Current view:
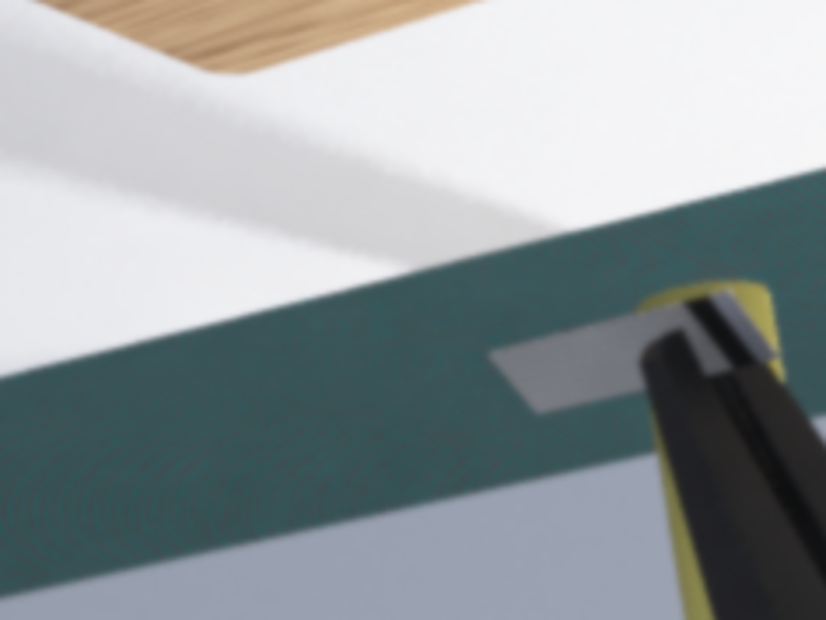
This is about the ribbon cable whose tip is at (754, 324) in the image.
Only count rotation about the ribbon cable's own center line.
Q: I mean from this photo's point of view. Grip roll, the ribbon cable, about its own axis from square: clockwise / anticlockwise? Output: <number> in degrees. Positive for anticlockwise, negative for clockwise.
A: 16
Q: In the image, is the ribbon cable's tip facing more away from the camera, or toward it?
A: toward
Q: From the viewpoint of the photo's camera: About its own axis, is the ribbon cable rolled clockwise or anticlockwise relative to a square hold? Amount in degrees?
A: 16° anticlockwise
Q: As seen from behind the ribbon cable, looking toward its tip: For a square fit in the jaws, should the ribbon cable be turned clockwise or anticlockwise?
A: anticlockwise
